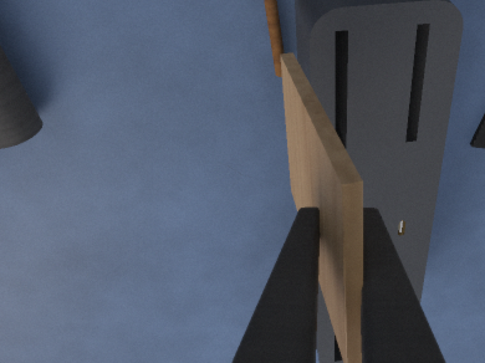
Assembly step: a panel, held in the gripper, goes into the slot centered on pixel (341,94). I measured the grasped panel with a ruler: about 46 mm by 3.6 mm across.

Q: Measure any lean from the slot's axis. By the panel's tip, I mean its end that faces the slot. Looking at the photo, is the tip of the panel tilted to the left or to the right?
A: To the left.

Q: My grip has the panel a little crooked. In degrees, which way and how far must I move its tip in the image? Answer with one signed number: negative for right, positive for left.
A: -5°

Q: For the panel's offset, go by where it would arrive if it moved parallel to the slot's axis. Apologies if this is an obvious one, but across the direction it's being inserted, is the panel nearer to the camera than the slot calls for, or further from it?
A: nearer

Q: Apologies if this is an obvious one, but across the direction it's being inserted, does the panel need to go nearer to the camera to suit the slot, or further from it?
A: further

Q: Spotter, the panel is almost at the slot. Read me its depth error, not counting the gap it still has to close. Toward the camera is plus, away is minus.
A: +5.2 mm

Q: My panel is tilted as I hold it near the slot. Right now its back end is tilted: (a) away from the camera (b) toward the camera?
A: b

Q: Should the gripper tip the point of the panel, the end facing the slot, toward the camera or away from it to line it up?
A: Toward the camera

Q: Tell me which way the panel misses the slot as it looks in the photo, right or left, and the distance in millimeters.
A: Left, 17.7 millimeters
